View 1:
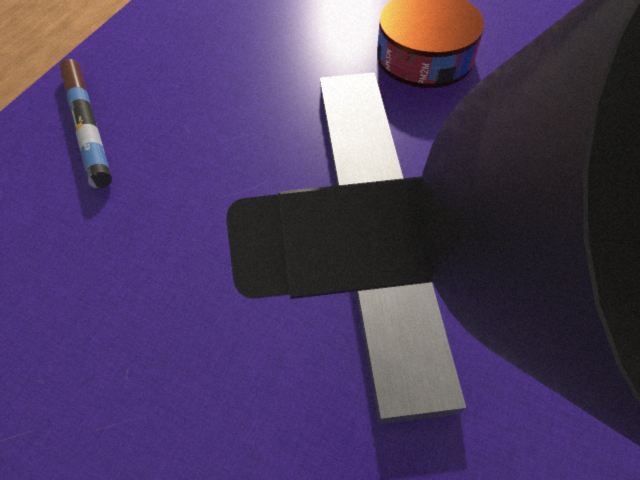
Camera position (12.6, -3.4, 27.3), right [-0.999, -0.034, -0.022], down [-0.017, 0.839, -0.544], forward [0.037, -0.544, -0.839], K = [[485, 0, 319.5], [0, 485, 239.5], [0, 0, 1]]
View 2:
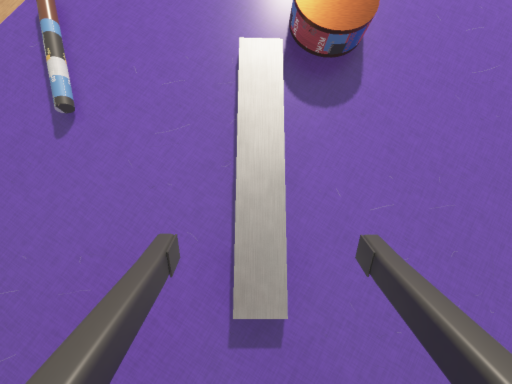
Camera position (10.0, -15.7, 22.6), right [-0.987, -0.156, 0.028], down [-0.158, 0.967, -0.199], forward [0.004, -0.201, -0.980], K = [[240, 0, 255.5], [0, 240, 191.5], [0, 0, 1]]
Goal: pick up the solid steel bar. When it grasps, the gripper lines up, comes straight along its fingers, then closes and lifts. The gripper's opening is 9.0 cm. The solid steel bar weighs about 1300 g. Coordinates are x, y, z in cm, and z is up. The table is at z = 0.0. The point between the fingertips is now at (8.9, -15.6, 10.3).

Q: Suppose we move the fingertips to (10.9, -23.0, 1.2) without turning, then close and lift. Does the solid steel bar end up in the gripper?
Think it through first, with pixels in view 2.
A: Open fingertips: (203, 159) and (299, 160)
Their height above the table: 1.2 cm
Way in: clear.
The fingers overlap it by 0.7 cm from their tips.
Width at the pads: 4.4 cm
Once gripped, the pads press on it head-on.
Weight: about 1300 g
Center of mass: (260, 164)
The pads can hold that.
Answer: Yes.
